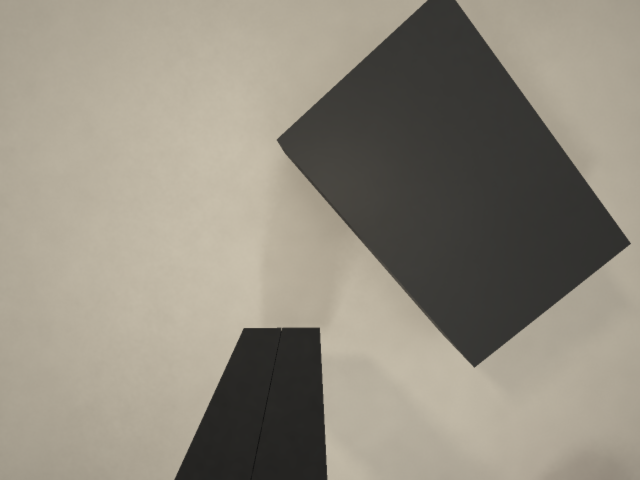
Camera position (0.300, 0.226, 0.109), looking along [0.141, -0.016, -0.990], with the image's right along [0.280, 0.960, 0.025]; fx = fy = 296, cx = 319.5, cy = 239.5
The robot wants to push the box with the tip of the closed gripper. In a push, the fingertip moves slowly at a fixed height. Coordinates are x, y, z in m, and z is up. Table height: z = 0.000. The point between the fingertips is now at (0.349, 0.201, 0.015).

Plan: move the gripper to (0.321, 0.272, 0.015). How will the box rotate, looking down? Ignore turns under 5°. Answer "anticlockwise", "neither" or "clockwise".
anticlockwise

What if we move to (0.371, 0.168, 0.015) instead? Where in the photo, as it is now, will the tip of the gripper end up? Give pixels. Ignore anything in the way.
(212, 440)

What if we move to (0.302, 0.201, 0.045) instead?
(203, 240)

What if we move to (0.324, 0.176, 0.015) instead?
(187, 313)

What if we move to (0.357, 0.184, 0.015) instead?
(242, 395)

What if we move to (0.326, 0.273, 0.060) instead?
(616, 267)
